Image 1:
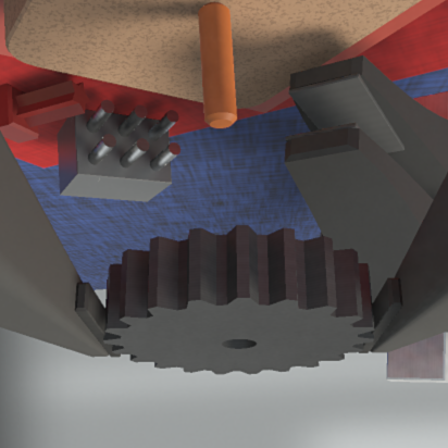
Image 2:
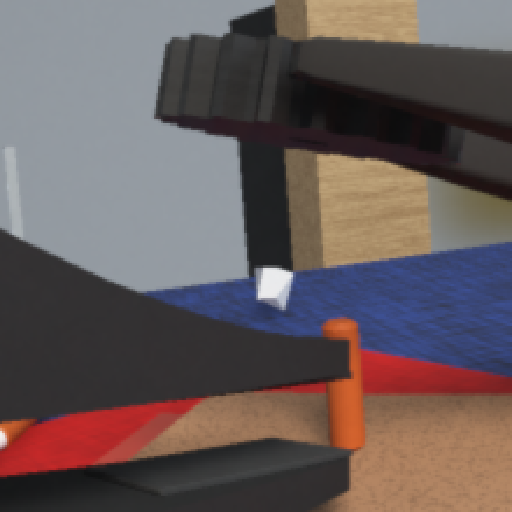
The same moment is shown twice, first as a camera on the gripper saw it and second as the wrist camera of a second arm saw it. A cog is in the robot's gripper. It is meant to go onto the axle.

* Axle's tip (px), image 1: (221, 123)
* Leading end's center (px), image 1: (238, 284)
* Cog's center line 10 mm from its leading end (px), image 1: (239, 337)
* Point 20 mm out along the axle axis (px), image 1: (228, 234)
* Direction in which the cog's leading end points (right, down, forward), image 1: [-0.01, -0.95, 0.30]
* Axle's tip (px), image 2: (339, 321)
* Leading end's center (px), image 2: (307, 141)
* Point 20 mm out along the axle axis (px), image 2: (331, 194)
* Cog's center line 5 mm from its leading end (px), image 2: (312, 108)
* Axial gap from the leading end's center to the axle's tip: 28.5 mm
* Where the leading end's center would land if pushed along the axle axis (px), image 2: (320, 325)
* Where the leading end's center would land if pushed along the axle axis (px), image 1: (228, 130)

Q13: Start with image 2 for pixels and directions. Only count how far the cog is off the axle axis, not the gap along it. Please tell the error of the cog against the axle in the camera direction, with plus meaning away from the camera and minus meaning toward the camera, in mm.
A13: -2.3 mm

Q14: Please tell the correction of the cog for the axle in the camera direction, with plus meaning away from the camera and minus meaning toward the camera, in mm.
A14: +2.3 mm

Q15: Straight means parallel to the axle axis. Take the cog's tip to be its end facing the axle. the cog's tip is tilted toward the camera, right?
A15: yes

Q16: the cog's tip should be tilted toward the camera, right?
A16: no

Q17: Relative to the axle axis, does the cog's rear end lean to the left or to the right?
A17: Right

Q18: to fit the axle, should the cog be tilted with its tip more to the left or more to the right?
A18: right
